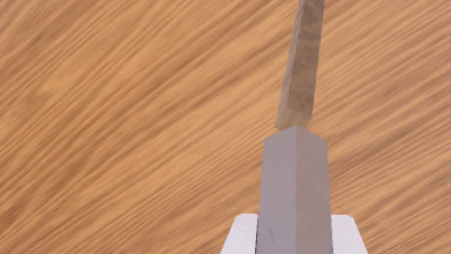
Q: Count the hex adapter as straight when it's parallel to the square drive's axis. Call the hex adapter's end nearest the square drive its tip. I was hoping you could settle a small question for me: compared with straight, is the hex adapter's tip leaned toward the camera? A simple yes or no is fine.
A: Yes
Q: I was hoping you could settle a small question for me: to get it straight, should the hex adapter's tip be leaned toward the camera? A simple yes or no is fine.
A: No
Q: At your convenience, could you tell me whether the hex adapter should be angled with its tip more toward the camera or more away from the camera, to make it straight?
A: Away
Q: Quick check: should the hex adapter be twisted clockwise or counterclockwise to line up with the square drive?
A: clockwise
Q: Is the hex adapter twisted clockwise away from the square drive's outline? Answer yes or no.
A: No
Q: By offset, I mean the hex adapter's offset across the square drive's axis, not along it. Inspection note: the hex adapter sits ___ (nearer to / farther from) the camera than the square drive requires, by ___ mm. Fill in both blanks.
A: Nearer to, 0.7 mm
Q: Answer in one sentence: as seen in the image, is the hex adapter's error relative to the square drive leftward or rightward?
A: Its error is rightward.
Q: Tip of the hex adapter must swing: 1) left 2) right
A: 2
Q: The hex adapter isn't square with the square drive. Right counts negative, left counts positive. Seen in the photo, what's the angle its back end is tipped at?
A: -5°
